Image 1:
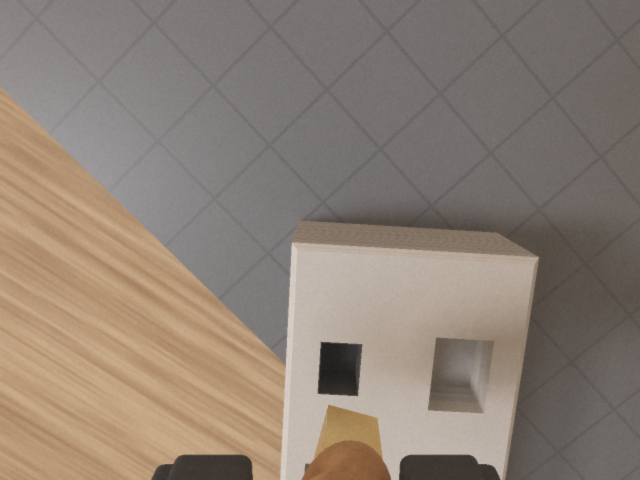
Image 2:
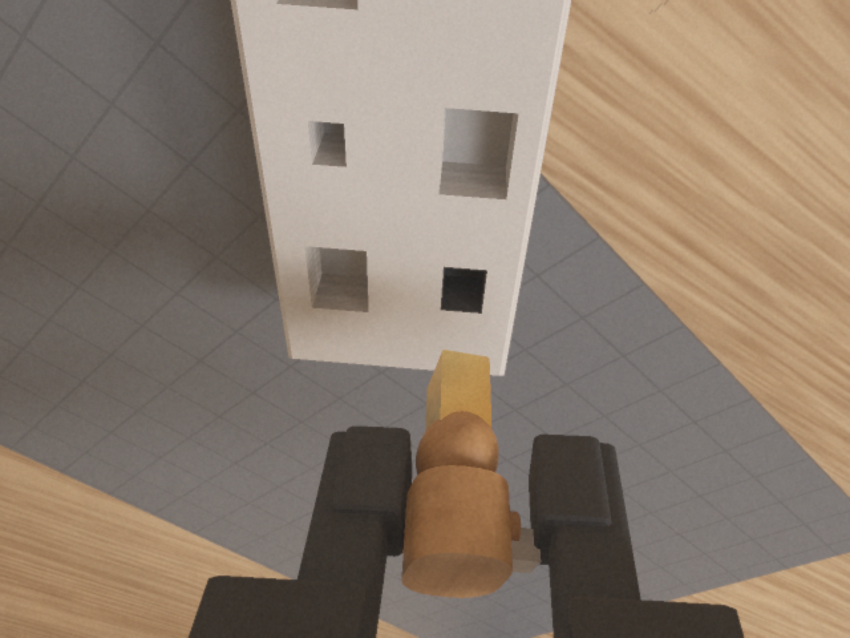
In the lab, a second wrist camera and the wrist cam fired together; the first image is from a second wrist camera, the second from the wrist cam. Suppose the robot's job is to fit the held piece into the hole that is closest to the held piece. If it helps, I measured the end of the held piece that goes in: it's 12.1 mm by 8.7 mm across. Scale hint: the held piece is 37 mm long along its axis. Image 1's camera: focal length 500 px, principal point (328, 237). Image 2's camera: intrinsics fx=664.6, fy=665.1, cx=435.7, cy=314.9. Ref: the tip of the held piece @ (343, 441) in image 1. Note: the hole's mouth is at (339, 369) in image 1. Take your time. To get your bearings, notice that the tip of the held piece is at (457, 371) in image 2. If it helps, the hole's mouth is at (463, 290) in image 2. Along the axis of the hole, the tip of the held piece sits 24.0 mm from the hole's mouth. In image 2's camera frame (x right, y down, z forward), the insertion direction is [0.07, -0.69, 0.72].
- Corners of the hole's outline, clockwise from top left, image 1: (320, 341), (362, 344), (358, 396), (317, 394)
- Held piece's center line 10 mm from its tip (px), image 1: (343, 475)
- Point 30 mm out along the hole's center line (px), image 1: (344, 455)
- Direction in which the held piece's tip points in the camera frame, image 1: [0.04, -0.11, 0.99]
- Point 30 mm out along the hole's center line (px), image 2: (456, 402)
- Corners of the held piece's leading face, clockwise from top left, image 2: (443, 349), (487, 356), (470, 391), (428, 384)
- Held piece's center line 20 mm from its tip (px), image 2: (456, 469)
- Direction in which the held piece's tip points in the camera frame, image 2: [0.03, -0.76, 0.65]
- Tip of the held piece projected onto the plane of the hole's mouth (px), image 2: (462, 285)
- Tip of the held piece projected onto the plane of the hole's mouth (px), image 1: (340, 376)

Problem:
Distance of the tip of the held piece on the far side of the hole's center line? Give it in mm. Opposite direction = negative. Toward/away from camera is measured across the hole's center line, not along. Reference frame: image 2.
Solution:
-1.6

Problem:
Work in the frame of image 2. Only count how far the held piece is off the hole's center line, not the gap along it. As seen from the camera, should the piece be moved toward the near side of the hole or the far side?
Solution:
far

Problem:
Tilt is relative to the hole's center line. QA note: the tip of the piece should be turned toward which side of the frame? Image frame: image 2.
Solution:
Right

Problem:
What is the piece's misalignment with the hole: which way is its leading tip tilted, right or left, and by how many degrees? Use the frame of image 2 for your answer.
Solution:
Left, 2.5 degrees

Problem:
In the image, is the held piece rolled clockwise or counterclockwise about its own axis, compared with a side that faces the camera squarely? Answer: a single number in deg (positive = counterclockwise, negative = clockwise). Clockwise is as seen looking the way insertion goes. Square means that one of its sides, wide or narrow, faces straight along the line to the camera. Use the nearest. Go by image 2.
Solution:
-14.4

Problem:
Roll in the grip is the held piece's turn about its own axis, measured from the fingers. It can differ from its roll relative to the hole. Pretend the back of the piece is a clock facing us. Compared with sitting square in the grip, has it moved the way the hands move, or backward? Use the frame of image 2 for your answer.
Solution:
It has moved the way the hands move, 14.6°.

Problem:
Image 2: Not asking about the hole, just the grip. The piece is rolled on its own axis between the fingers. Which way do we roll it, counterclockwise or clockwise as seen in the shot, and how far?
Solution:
Counterclockwise, 14.6°

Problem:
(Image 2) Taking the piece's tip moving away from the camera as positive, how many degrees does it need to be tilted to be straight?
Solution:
5.2°

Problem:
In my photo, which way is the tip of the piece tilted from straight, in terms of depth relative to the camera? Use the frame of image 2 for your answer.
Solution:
Toward the camera

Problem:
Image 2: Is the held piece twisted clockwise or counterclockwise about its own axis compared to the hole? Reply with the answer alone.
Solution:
Clockwise
